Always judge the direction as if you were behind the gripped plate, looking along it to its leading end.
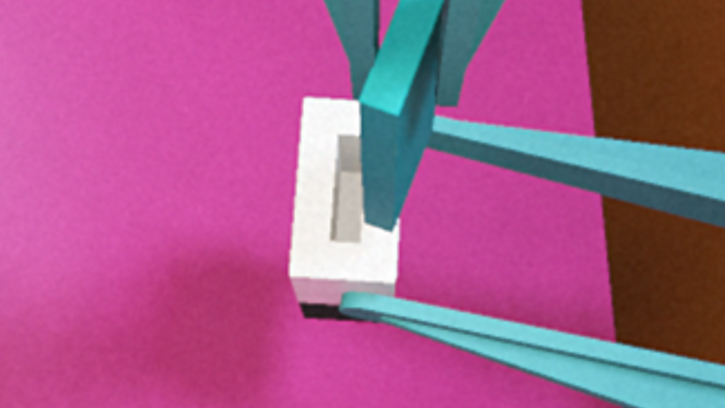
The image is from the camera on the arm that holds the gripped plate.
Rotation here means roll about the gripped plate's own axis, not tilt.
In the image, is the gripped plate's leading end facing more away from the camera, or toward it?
Away

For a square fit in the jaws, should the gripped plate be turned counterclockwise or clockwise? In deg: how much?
16.9° counterclockwise
